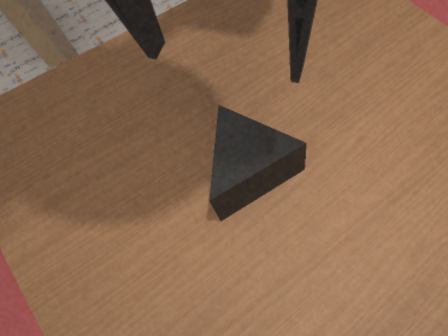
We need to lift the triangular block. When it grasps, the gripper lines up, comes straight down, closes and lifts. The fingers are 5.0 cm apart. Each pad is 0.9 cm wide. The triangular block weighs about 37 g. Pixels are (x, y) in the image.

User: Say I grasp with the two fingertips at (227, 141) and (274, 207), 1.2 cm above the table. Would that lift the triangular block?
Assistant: No.
